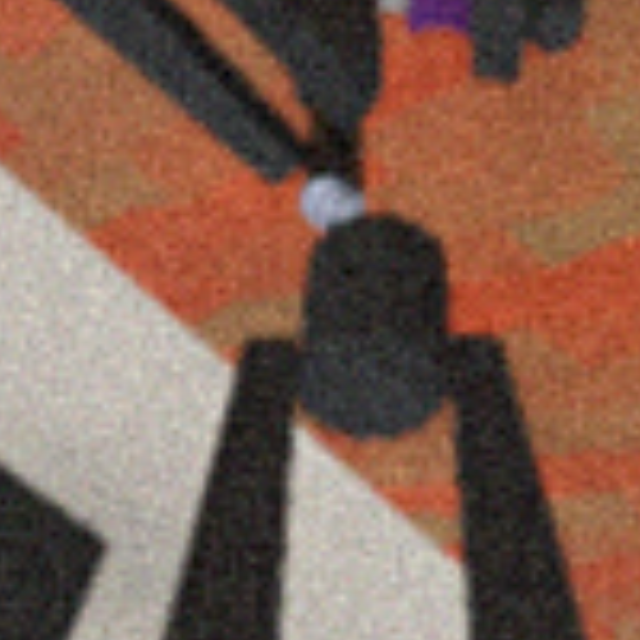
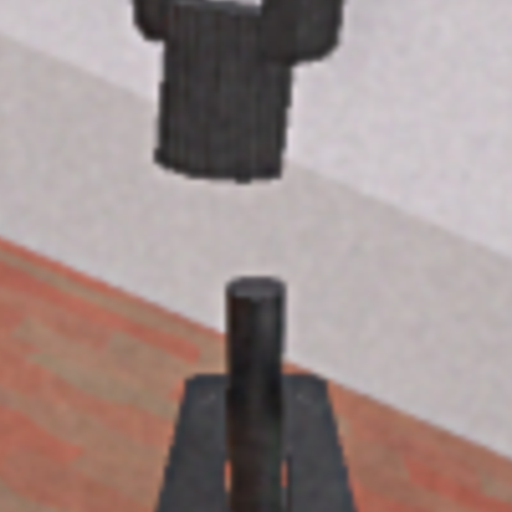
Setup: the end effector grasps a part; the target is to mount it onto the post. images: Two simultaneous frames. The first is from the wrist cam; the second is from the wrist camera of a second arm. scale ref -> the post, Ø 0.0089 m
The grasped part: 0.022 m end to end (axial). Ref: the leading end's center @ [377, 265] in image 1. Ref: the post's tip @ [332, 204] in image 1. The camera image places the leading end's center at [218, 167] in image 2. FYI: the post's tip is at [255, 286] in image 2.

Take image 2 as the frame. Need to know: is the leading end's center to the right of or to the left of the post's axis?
Left
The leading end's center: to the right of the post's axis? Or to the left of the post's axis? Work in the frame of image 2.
Left
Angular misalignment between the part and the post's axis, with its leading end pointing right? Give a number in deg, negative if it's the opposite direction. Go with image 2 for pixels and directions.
-6
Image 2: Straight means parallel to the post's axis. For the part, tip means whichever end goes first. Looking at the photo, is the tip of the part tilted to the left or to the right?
To the left.
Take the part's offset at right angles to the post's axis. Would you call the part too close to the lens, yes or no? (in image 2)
No
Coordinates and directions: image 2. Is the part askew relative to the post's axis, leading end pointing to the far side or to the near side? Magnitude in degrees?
Near side, 4 degrees
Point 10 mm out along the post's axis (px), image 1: [331, 242]
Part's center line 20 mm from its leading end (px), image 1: [372, 374]
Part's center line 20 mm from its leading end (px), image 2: [232, 24]
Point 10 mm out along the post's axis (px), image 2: [255, 221]
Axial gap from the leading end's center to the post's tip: 17.0 mm
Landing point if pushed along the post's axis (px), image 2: [220, 277]
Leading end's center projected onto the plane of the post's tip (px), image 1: [376, 198]
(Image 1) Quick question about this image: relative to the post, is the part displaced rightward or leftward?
It's displaced rightward.
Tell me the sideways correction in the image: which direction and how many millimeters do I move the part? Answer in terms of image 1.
Left, 6.2 mm
